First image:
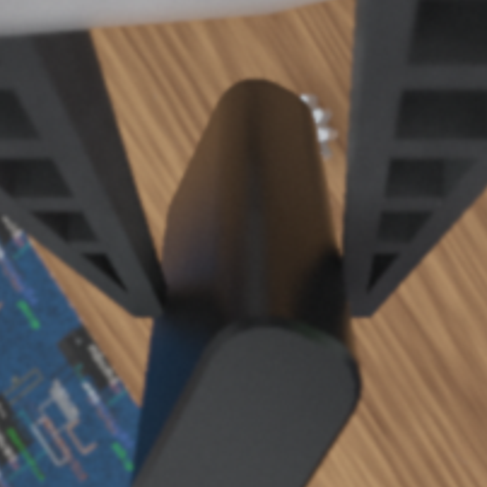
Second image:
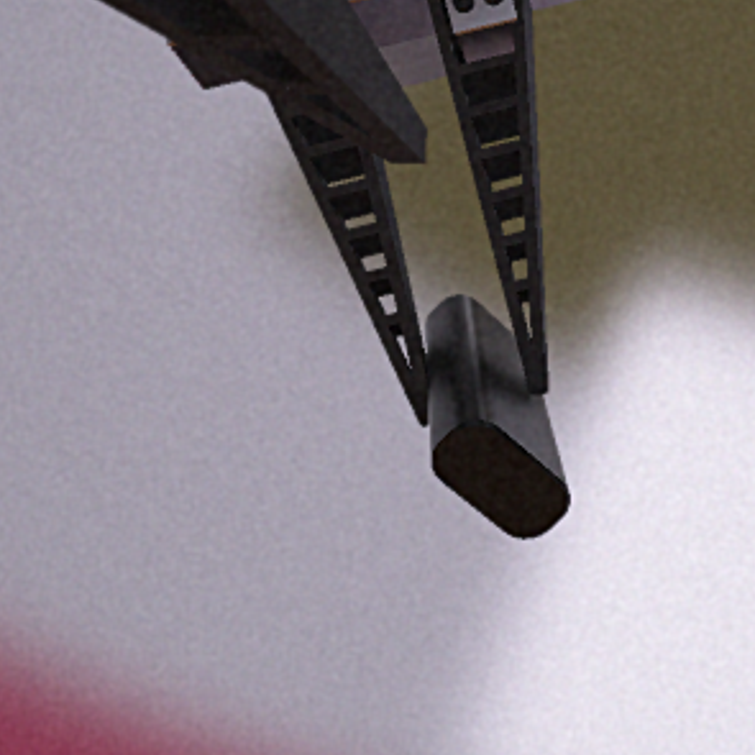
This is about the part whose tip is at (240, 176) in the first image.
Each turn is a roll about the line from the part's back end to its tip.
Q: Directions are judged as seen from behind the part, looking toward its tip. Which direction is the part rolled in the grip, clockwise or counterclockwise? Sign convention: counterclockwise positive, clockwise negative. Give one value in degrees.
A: -28
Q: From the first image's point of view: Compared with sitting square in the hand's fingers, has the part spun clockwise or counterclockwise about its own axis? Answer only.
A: clockwise
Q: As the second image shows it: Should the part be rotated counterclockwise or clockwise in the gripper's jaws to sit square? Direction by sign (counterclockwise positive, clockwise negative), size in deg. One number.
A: -28
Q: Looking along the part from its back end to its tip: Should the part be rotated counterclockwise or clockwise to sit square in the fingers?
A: counterclockwise
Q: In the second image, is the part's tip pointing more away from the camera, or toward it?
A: toward
